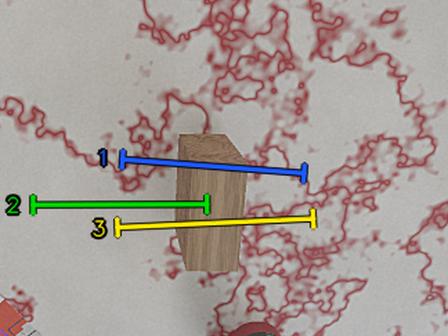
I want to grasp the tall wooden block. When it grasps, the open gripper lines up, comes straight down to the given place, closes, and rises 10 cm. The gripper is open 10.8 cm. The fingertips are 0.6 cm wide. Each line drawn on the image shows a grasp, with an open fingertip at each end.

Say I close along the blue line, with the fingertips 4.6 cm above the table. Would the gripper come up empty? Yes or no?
No
